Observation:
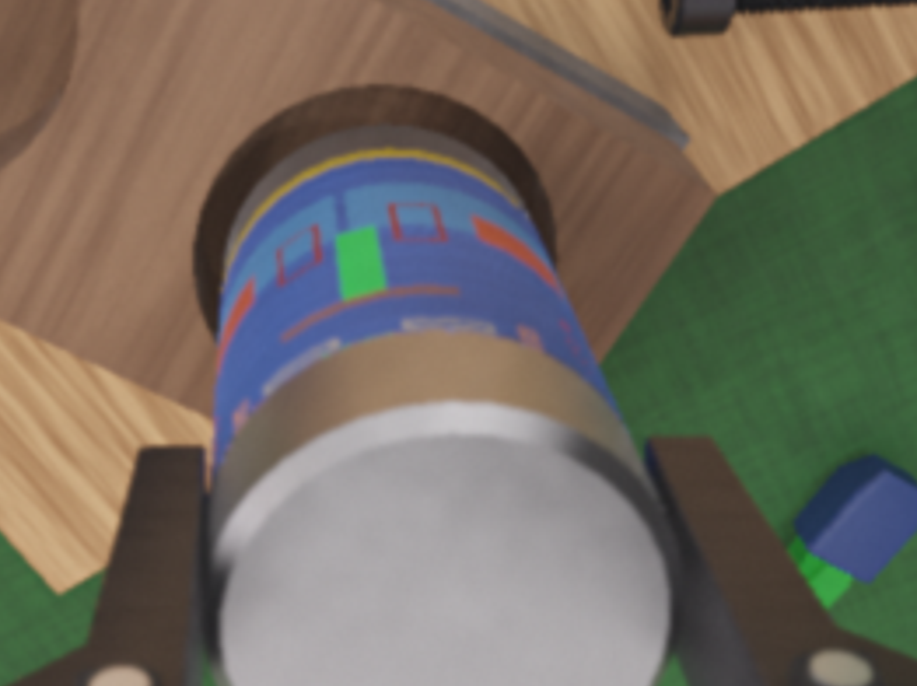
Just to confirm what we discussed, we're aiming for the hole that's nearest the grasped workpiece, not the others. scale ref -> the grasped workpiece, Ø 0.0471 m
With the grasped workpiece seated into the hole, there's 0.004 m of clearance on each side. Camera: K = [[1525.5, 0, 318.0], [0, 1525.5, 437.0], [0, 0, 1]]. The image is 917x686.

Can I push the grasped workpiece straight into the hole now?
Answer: Yes. It's lined up and straight, so slide it straight in.
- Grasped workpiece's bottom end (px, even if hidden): (380, 274)
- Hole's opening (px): (375, 265)
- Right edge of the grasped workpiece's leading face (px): (522, 248)
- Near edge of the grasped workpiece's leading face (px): (356, 137)
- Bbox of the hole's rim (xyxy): [193, 85, 556, 425]
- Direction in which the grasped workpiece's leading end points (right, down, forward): [-0.03, -0.46, 0.89]
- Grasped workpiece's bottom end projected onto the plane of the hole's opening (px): (380, 271)
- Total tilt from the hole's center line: 0 degrees
